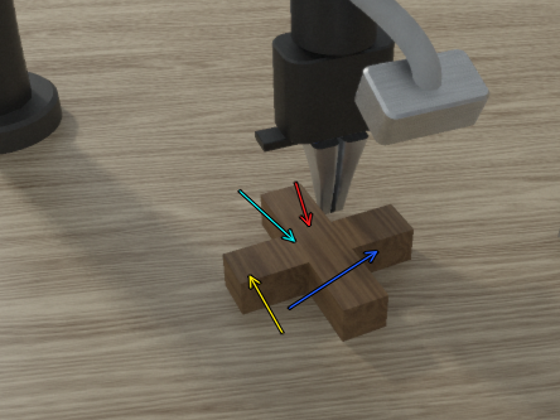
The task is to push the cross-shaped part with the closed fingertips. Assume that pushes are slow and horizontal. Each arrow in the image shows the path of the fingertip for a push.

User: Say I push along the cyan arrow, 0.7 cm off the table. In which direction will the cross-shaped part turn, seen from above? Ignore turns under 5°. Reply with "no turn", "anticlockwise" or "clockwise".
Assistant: no turn
